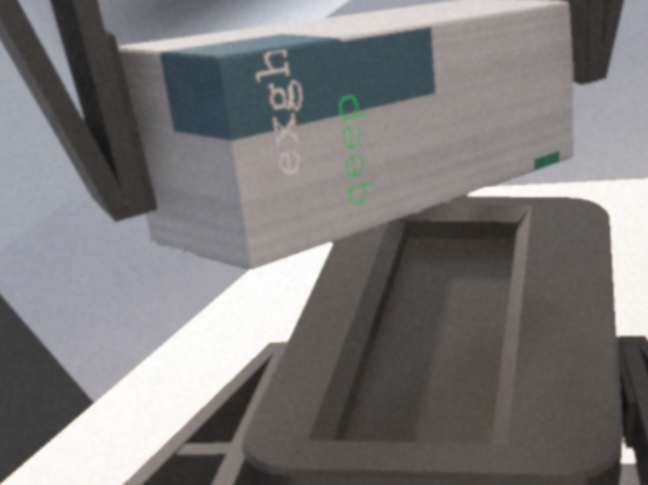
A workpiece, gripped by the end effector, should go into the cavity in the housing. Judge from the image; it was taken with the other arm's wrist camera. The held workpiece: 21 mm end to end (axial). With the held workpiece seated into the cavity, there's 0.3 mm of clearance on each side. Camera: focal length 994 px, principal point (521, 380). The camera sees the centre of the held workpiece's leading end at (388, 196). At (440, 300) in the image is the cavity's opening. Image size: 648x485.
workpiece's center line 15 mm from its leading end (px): (377, 73)
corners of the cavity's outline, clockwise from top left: (405, 209), (518, 210), (490, 432), (329, 429)
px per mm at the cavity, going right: 7.4
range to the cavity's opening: 13.5 cm
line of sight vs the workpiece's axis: 75°
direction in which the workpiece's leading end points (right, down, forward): [0.03, 0.90, 0.43]
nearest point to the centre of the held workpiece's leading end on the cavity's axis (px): (433, 196)
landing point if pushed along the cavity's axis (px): (398, 299)
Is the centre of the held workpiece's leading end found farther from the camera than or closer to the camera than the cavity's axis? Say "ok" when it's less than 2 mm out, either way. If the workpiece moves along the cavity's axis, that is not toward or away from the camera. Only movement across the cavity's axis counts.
ok
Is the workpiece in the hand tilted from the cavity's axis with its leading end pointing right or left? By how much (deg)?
0°
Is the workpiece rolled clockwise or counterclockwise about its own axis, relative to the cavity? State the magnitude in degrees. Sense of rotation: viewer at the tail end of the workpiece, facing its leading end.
34° clockwise
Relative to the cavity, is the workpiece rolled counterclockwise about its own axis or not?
no
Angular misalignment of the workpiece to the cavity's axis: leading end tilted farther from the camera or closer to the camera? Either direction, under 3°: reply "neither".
closer
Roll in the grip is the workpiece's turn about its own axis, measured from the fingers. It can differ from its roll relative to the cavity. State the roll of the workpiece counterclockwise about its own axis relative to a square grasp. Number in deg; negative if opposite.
16
